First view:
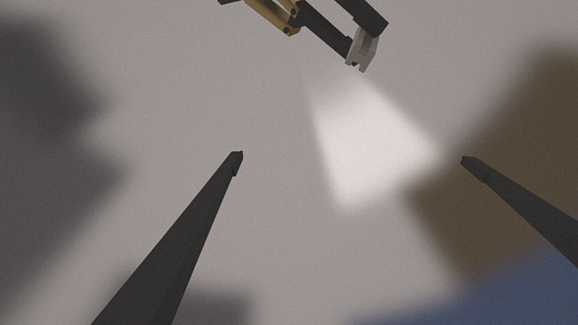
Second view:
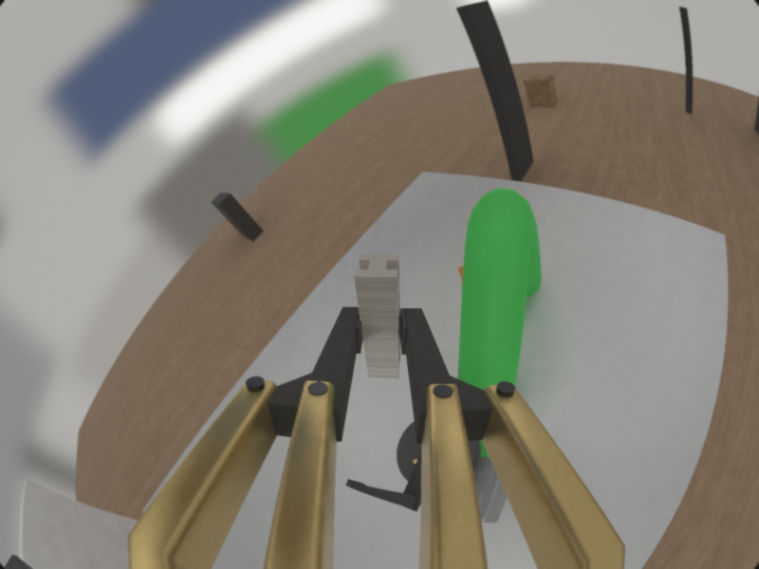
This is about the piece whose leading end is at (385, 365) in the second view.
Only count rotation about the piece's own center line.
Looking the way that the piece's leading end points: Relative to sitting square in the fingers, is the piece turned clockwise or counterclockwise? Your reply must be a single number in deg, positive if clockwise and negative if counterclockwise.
+5
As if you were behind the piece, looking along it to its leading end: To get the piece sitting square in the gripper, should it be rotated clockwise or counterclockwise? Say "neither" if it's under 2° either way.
Counterclockwise
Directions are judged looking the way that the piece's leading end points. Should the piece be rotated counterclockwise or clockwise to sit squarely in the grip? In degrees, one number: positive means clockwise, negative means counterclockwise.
-5
